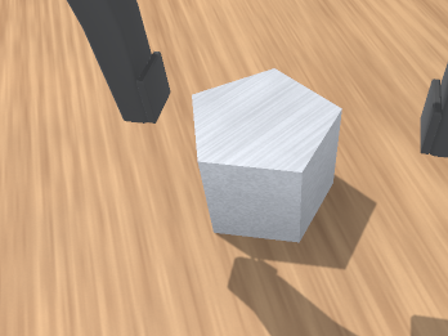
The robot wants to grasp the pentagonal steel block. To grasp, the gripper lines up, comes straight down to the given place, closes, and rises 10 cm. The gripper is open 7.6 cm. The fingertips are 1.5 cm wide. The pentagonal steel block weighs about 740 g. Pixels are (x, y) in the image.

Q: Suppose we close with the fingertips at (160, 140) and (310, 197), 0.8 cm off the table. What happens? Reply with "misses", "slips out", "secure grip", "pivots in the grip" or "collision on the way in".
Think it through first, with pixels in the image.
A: Way in: a finger hits the pentagonal steel block at (322, 126).
Answer: collision on the way in
